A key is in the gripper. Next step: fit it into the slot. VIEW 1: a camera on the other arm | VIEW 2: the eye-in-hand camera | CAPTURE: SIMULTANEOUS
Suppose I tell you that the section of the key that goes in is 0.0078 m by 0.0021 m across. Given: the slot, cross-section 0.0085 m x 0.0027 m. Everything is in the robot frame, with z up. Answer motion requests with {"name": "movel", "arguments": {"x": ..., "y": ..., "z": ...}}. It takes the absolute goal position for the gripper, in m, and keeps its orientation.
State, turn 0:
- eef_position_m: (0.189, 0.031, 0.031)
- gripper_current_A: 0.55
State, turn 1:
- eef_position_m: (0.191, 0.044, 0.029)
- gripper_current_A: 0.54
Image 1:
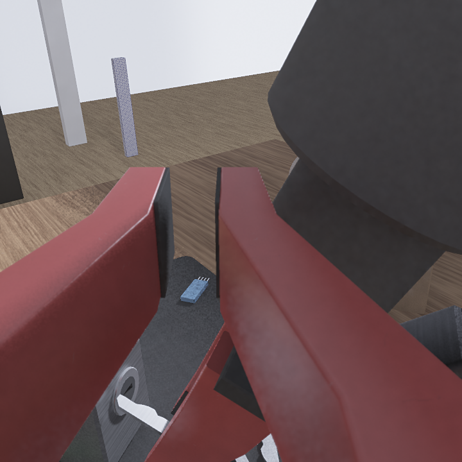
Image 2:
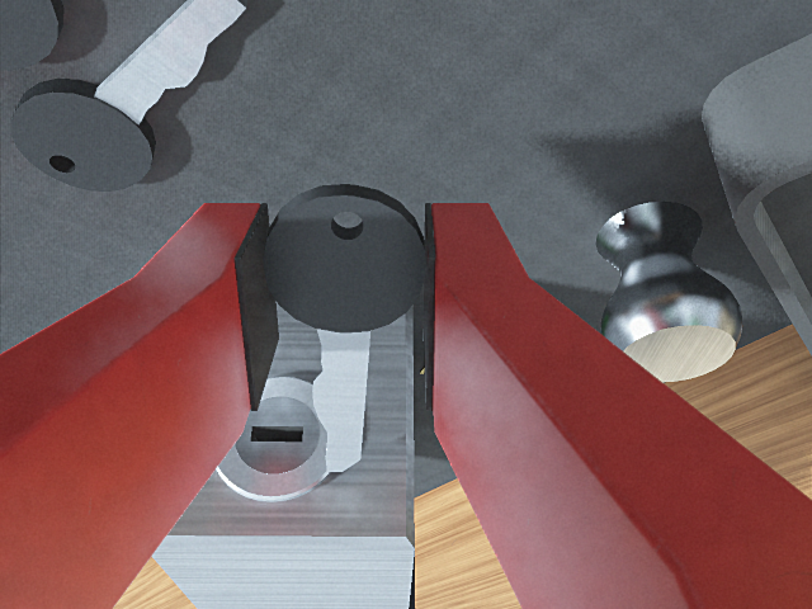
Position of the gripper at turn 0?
(0.189, 0.031, 0.031)
